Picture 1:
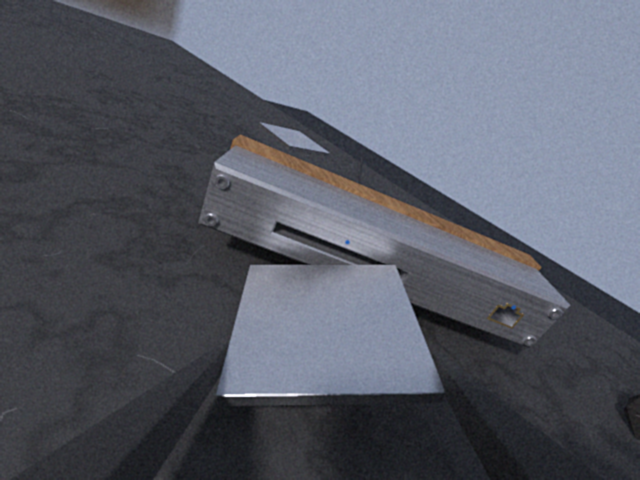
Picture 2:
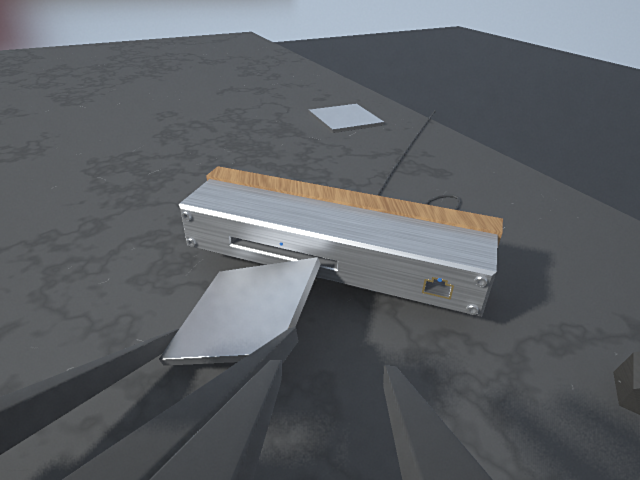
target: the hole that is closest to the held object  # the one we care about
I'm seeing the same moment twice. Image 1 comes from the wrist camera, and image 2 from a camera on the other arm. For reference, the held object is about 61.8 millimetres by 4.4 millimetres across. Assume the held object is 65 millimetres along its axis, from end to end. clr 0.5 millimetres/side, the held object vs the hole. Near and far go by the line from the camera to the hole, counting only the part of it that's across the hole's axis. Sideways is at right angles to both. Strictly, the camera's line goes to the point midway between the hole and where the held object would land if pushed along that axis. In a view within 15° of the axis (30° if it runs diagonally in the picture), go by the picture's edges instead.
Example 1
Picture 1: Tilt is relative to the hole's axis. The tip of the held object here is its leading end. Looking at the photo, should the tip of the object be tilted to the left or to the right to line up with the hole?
To the right.

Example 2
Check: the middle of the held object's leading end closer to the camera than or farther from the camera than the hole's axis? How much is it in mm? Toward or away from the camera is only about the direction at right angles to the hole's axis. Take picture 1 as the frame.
Farther, 4 mm

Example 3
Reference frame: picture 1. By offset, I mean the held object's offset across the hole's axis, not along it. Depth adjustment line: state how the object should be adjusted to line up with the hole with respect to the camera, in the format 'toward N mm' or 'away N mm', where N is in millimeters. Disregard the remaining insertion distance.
toward 4 mm

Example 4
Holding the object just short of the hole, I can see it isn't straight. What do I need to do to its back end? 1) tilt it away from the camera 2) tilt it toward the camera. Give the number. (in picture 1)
2

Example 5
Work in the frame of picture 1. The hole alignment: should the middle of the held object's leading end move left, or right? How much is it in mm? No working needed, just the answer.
Right, 8 mm

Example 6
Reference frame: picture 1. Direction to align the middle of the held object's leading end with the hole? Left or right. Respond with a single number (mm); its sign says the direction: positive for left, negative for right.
-8

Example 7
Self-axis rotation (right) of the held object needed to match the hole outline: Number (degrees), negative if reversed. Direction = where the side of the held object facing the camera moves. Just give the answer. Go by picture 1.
21

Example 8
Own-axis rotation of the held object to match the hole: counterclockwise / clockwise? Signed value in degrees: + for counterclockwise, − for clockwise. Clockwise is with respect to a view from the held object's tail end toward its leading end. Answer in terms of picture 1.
-21

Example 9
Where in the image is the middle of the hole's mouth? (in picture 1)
(341, 253)

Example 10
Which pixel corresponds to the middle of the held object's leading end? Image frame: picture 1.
(323, 269)

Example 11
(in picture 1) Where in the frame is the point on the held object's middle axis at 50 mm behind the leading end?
(328, 358)

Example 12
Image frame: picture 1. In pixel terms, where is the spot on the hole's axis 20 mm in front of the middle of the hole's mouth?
(341, 278)

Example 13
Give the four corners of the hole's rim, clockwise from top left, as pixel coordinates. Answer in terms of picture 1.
(276, 222), (408, 273), (402, 282), (272, 232)

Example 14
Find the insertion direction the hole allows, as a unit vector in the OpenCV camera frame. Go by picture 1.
[0.06, -0.46, 0.89]

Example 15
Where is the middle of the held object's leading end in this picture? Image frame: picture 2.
(267, 267)

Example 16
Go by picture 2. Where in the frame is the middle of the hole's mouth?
(281, 253)

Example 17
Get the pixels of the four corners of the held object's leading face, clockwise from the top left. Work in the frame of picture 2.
(219, 271), (317, 257), (320, 263), (222, 277)

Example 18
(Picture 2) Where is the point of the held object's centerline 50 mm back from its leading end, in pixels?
(230, 334)

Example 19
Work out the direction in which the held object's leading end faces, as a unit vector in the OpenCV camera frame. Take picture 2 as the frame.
[0.25, -0.55, 0.80]

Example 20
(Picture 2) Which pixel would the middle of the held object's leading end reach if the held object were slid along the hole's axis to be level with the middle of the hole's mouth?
(272, 260)

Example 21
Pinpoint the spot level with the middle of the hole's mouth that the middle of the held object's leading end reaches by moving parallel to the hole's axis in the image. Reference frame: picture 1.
(323, 261)

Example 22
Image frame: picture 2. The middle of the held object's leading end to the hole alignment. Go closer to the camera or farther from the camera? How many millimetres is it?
Closer, 9 mm

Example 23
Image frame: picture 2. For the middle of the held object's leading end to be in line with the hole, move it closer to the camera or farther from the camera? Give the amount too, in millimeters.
Closer, 9 mm
